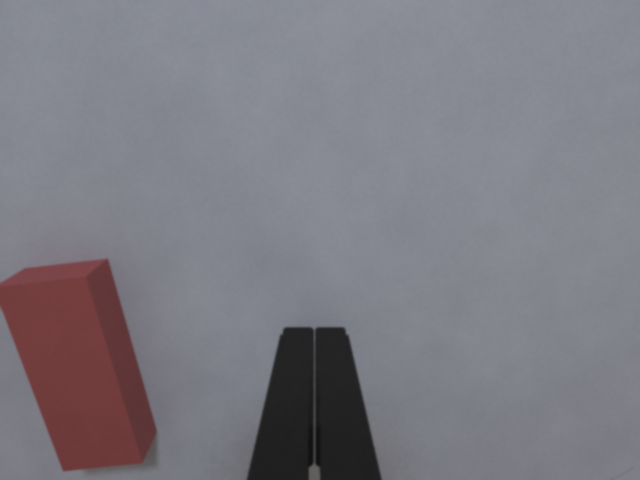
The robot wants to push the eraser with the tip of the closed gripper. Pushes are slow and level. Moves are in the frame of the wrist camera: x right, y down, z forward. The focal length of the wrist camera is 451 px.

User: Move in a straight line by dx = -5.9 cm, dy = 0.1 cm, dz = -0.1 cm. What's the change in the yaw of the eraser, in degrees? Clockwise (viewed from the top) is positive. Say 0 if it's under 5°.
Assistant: -27
